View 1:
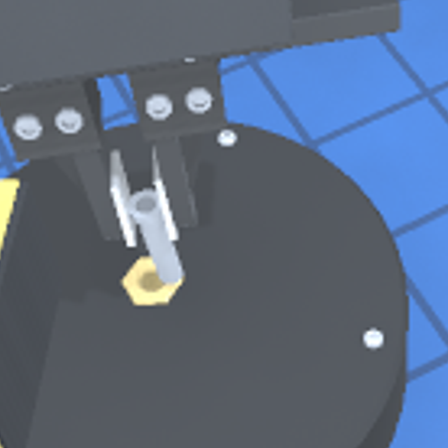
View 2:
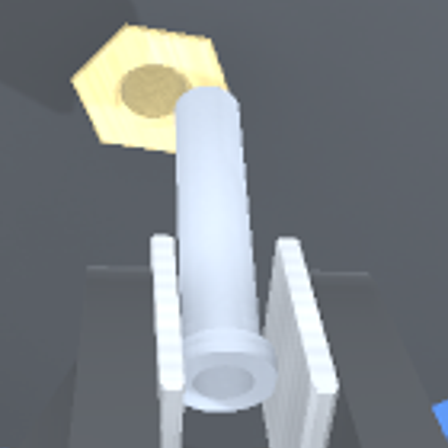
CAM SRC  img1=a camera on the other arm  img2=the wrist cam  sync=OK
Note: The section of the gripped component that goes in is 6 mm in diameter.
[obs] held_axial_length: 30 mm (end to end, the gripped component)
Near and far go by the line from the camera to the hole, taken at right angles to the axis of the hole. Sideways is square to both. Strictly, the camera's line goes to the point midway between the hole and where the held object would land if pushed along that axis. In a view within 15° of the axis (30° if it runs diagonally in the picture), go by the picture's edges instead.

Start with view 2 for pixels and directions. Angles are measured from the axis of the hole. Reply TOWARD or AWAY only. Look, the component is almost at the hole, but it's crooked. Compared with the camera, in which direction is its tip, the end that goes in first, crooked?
TOWARD

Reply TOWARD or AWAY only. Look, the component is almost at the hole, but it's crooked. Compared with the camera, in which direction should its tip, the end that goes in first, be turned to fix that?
AWAY

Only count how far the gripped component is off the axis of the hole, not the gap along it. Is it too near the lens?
No

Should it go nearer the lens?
Yes

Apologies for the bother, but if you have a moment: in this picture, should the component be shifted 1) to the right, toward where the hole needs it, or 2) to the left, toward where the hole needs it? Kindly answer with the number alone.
2

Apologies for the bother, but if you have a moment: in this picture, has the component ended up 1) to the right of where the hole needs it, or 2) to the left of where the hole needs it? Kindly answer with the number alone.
1

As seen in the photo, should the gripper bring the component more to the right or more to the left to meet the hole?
It should bring it more to the left.
